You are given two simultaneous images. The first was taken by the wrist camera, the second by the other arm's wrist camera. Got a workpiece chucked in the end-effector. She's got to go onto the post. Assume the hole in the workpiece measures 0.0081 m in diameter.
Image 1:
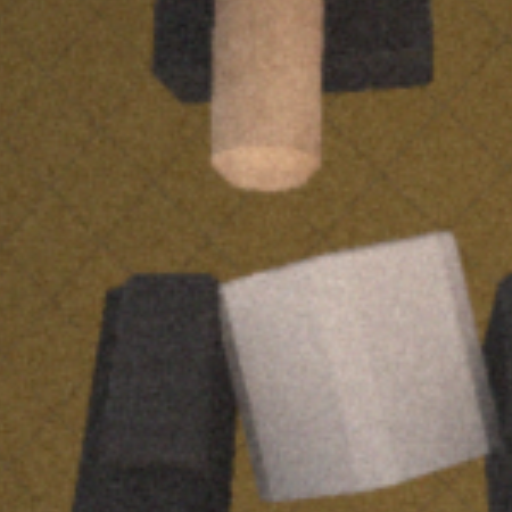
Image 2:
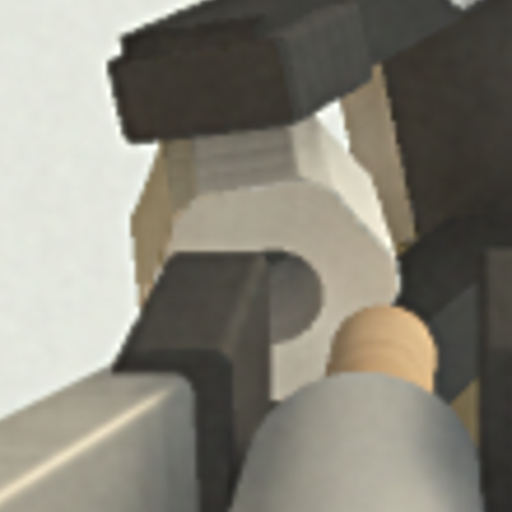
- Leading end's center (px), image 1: (333, 263)
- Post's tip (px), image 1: (265, 180)
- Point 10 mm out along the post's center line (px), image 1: (263, 319)
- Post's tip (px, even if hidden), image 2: (383, 351)
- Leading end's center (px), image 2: (271, 297)
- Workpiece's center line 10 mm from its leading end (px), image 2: (259, 242)
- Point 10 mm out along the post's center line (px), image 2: (388, 317)
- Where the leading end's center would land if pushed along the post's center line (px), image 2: (266, 312)
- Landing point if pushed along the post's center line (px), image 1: (334, 208)
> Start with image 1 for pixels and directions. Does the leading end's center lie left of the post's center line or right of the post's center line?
Right
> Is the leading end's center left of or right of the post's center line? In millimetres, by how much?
5.1 mm right
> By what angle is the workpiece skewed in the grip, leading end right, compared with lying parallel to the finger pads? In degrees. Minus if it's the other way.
-13.3
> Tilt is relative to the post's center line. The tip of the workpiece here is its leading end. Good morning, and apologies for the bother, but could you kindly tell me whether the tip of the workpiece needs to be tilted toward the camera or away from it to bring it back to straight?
Away
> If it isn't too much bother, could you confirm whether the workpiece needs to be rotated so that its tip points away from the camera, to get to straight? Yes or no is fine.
Yes
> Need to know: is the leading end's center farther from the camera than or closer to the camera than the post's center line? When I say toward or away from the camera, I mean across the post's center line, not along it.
Farther
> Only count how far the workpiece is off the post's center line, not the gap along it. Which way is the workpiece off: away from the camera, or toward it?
away
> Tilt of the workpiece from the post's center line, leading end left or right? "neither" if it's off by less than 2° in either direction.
Left
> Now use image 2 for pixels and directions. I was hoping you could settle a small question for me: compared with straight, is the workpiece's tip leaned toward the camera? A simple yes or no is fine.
No
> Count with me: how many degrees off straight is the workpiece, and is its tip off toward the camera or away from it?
9.2 degrees, away from the camera.
